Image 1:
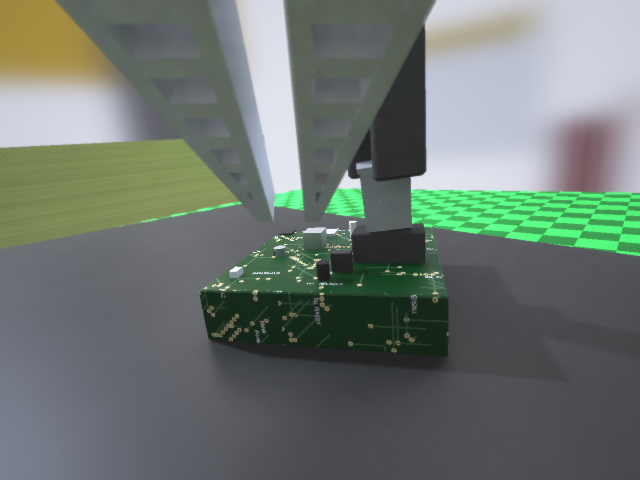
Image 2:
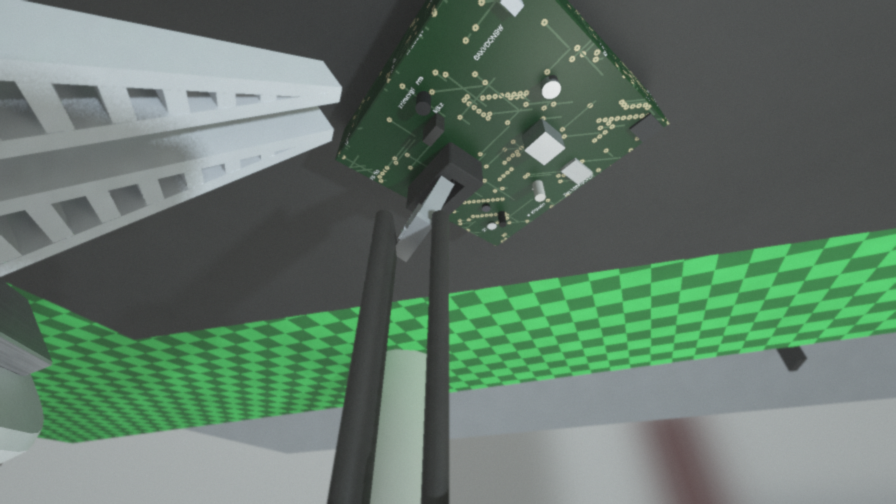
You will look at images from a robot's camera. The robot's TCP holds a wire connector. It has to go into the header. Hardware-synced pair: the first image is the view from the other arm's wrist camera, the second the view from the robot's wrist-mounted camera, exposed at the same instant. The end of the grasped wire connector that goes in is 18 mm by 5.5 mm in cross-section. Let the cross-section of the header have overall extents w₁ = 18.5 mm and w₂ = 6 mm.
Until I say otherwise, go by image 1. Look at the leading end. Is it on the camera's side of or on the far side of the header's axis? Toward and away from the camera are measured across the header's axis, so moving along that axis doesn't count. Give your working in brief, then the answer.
Image 1: leading end at [388, 227], header at [388, 228]
Image 2: leading end at [436, 196], header at [443, 197]
Let g be the gap along the axis, d the offset away from image 1's camera, and s the offset to the right in image 1
s ≈ 0.1 mm
In image 1 it looks 0.6 mm out along the axis: 0.97 g + 0.25 d = 0.6
In image 2 it looks -2.7 mm across the axis (right is positive): 0.84 d - 0.54 s = -2.7
Solving: g = 1.4 mm, d = -3.2 mm
Answer: camera's side

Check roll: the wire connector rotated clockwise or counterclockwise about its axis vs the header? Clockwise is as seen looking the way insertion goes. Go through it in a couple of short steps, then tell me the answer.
Across its leading end, its midline runs from [366, 229] to [410, 224]
Matched to the header, that would run from [366, 227] to [411, 226]
So it's rolled about 9° counterclockwise
Answer: counterclockwise

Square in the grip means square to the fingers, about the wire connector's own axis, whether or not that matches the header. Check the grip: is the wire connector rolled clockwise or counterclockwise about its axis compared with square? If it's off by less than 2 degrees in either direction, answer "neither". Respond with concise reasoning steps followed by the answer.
Across its leading end, its midline runs from [366, 229] to [410, 224]
Square in the fingers, that would run from [369, 235] to [405, 218]
So it's rolled about 31° clockwise
Answer: clockwise

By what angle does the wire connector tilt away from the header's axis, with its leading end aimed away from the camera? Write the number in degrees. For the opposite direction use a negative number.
20

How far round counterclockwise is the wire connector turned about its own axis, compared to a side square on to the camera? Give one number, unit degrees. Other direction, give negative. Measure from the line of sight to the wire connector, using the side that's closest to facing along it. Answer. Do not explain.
4
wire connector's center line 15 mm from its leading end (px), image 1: [385, 194]
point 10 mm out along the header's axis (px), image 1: [387, 204]
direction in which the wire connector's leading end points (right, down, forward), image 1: [0.18, 0.81, 0.56]
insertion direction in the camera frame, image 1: [0.09, 0.96, 0.26]
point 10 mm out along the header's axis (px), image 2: [443, 215]
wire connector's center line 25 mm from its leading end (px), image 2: [414, 234]
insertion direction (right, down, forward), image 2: [0.00, -0.79, 0.62]
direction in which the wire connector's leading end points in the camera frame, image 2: [0.26, -0.61, 0.75]
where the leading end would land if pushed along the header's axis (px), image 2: [436, 193]
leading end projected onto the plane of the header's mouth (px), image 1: [388, 230]

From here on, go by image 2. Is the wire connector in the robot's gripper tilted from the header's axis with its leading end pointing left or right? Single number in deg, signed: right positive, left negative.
16

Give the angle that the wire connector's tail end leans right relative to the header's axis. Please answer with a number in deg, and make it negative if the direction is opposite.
-16
